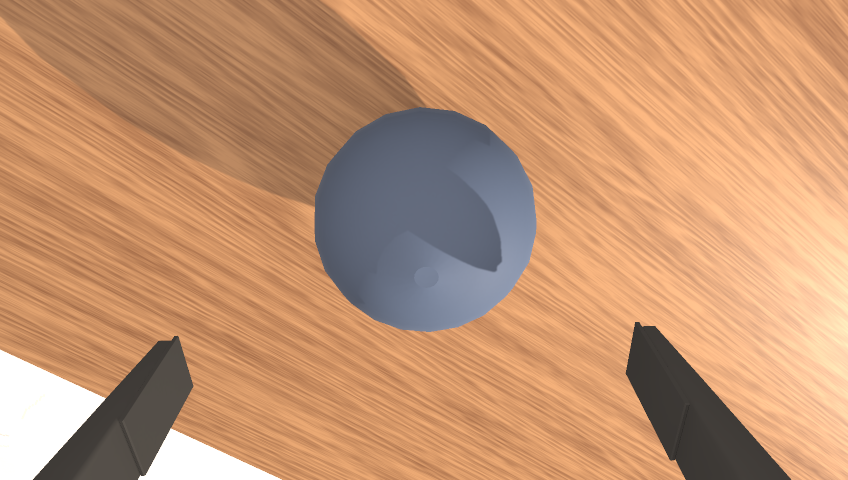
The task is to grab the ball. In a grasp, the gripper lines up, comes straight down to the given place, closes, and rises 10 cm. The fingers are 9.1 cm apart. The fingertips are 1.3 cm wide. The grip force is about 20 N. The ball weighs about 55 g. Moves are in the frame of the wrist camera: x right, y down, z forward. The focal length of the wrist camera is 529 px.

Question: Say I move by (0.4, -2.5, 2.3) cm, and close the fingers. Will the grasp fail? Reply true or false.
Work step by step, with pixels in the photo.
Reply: Open fingertips: (243, 241) and (608, 229)
Their height above the table: 3.3 cm
Way in: clear.
The fingers overlap it by 2.3 cm from their tips.
Width at the pads: 5.4 cm
Once gripped, the pads press on it about 10° from head-on.
Weight: about 55 g
Center of mass: (425, 220), 0.2 cm horizontally from the middle of where it's gripped
The pads can hold that.
Answer: false

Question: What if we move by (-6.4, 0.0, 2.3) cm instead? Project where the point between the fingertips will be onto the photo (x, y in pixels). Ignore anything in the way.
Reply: (152, 334)

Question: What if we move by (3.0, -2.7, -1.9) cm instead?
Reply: (584, 221)

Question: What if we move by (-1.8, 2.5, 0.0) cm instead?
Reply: (318, 475)

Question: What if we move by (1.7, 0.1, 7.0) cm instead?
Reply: (465, 312)

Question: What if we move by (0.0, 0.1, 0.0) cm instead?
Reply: (407, 361)

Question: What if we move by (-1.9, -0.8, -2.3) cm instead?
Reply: (285, 334)

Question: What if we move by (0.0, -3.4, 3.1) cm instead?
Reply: (411, 201)
